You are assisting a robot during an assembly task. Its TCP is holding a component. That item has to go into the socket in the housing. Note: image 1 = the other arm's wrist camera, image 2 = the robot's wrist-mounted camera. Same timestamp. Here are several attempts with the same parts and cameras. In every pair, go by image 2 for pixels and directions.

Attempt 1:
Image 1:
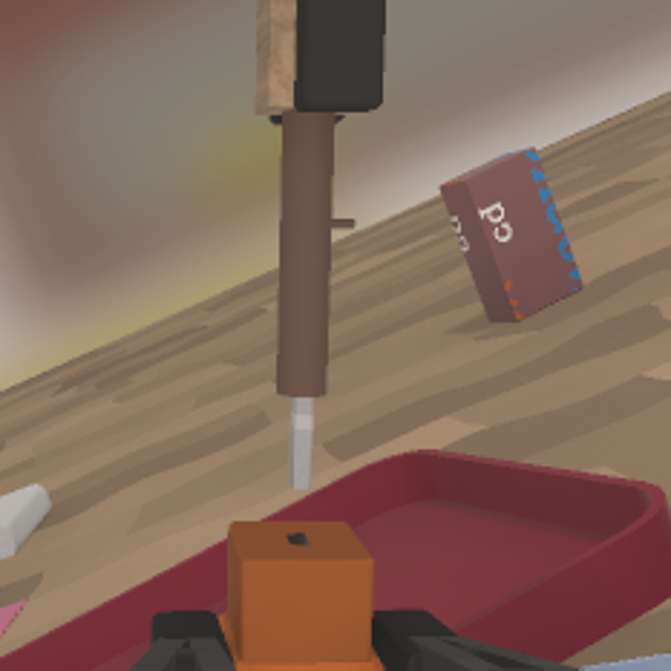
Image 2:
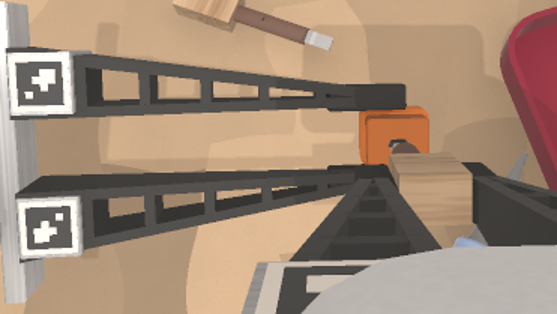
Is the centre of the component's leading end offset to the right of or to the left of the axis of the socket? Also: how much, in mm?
0 mm
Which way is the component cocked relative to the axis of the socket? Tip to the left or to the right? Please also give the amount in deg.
0°
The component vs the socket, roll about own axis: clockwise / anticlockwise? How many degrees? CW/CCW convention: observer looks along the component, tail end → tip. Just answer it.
0°
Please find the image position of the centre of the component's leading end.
(400, 146)
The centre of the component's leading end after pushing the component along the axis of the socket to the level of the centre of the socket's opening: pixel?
(398, 143)

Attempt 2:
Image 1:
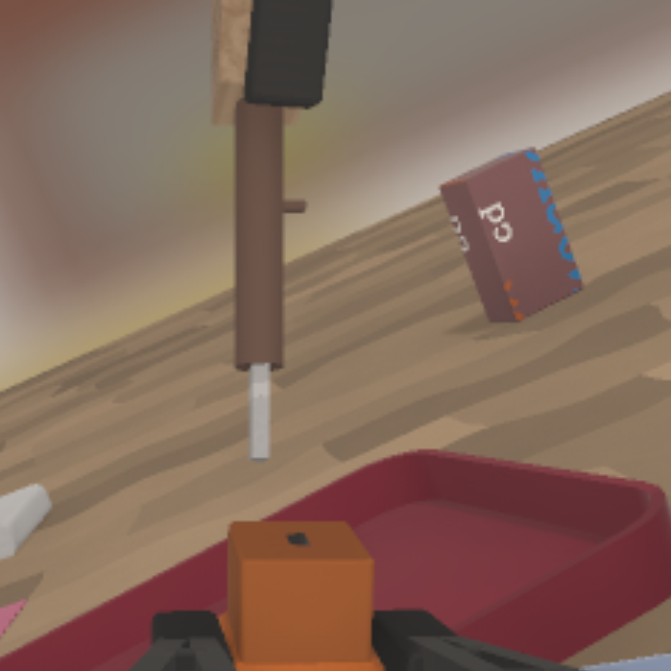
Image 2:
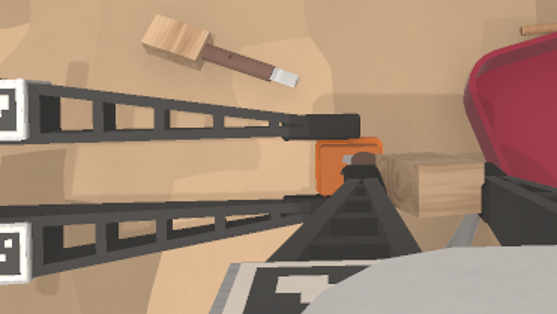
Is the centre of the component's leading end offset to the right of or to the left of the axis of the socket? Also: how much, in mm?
0 mm
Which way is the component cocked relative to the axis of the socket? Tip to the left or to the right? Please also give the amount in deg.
left, 16°
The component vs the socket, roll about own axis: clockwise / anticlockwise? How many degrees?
0°
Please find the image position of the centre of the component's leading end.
(351, 158)
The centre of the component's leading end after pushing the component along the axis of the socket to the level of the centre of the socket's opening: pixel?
(350, 155)

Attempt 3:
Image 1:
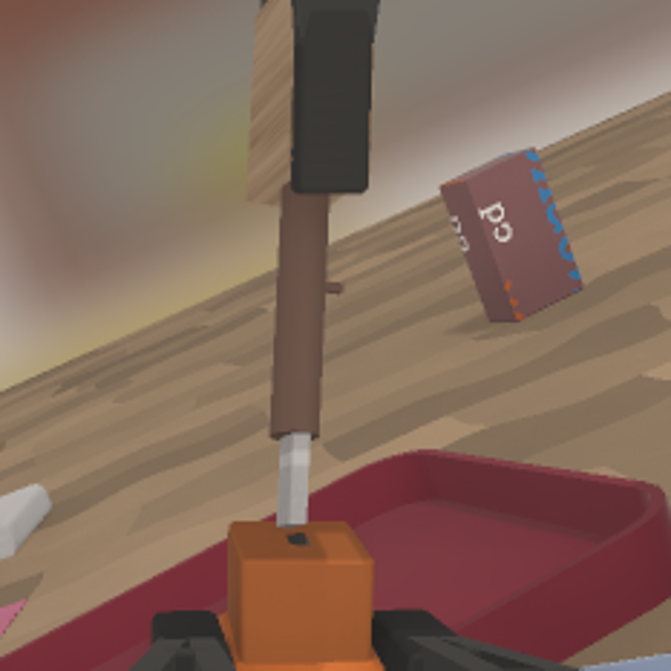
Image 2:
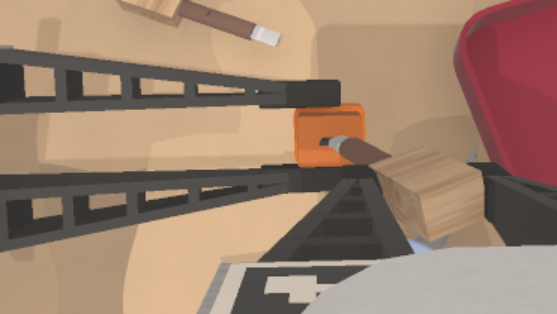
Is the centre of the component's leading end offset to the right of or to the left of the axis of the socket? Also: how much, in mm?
right, 2 mm
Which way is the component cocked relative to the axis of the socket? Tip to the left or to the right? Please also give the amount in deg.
left, 20°
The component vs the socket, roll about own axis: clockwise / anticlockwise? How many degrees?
anticlockwise, 14°
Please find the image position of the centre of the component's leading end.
(336, 139)
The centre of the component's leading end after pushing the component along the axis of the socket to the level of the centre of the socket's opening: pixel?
(336, 139)

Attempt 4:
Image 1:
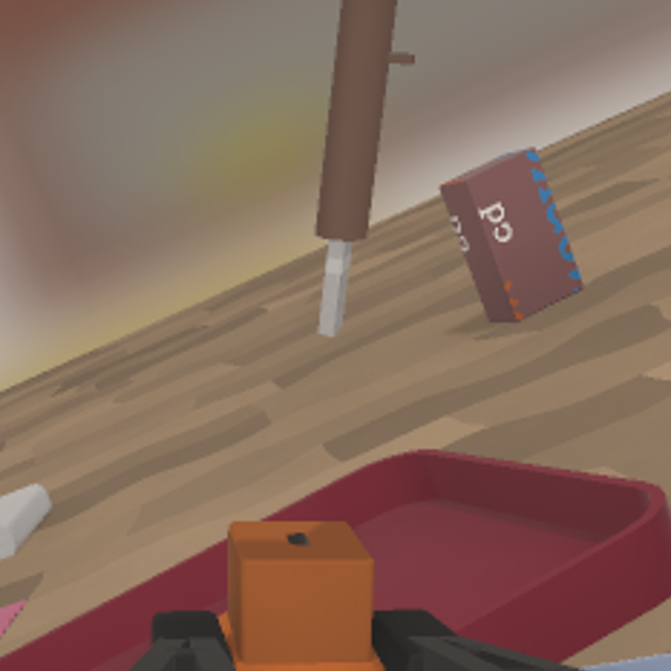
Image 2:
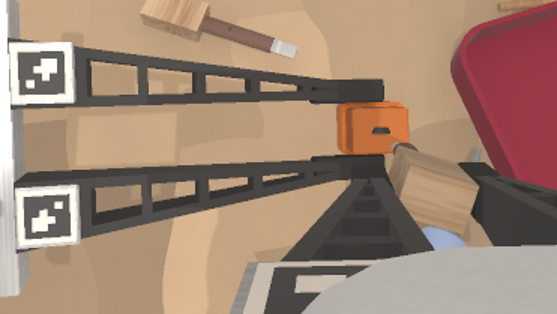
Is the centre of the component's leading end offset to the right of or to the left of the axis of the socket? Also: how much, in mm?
right, 1 mm
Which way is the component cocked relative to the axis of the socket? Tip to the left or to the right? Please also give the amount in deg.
right, 8°
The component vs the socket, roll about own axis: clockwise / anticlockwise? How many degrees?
clockwise, 18°
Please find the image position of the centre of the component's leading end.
(401, 146)
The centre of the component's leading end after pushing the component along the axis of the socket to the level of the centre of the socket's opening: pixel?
(382, 140)

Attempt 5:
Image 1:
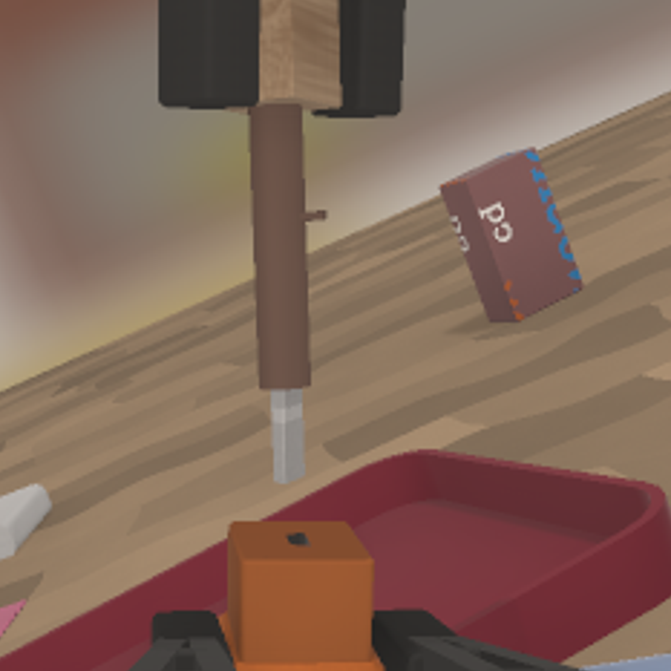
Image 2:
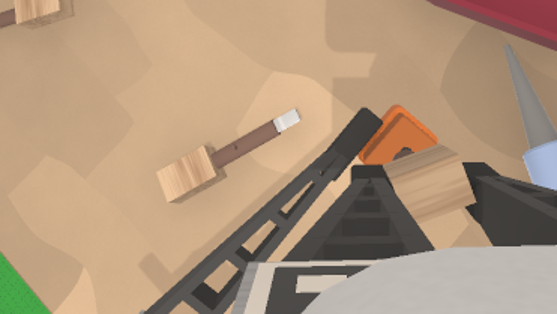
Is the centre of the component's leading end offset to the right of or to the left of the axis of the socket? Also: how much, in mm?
left, 1 mm
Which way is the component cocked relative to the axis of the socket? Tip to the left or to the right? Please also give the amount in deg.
0°
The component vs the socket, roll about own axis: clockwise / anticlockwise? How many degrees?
clockwise, 29°
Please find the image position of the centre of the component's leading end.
(401, 156)
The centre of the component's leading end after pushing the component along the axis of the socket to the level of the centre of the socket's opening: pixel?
(398, 152)

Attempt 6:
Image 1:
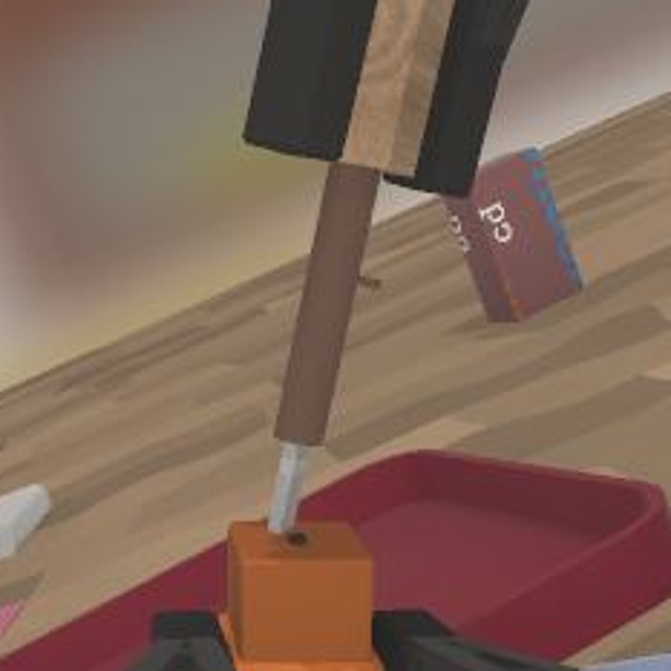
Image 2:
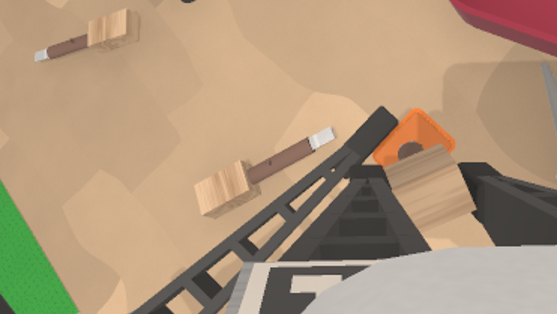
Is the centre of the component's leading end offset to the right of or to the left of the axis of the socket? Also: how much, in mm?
left, 2 mm
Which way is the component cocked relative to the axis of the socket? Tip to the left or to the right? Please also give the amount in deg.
left, 6°
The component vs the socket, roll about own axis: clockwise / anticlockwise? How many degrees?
clockwise, 24°
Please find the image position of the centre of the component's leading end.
(407, 146)
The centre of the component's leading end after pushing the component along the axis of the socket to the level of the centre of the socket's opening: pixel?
(407, 145)
